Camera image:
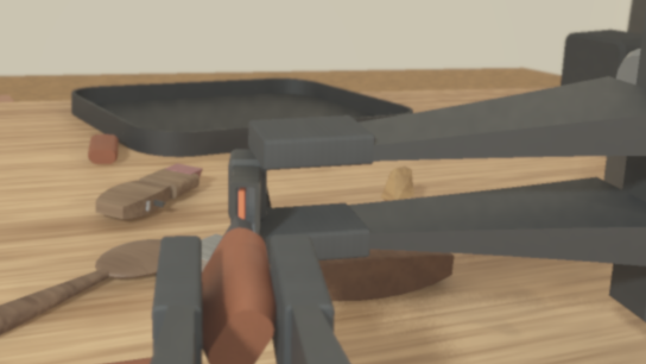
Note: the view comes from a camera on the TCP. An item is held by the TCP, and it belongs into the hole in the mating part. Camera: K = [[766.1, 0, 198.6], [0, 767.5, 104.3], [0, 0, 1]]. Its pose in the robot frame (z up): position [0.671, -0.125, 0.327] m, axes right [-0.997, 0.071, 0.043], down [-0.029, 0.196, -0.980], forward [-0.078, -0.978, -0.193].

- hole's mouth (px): [244, 210]
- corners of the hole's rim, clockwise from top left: [235, 187], [254, 187], [254, 233], [235, 233]
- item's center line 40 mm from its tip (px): [239, 328]
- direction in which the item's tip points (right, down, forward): [0.01, -0.25, 0.97]
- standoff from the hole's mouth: 1.31 cm
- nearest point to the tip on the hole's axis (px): [242, 231]
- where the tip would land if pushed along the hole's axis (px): [234, 218]
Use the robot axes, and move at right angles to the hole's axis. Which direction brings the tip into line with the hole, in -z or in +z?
+z
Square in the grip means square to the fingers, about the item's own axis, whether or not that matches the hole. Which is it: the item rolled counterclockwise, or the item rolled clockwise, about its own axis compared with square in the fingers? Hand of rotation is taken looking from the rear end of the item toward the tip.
clockwise
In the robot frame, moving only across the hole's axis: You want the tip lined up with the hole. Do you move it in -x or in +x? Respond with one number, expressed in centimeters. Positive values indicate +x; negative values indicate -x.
-0.24
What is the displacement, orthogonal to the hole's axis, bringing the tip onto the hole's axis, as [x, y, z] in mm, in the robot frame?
[-2.4, 0.5, 2.2]
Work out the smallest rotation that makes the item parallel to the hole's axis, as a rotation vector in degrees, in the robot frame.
[0, 0, -6]
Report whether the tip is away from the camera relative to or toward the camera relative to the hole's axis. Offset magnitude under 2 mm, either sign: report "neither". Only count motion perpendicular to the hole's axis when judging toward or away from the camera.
away
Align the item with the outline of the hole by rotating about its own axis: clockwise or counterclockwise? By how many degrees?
counterclockwise, 30 degrees
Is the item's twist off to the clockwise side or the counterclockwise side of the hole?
clockwise
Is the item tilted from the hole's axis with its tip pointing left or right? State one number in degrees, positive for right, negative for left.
-6
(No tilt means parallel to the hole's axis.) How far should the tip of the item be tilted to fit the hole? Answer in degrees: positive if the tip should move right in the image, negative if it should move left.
+6°
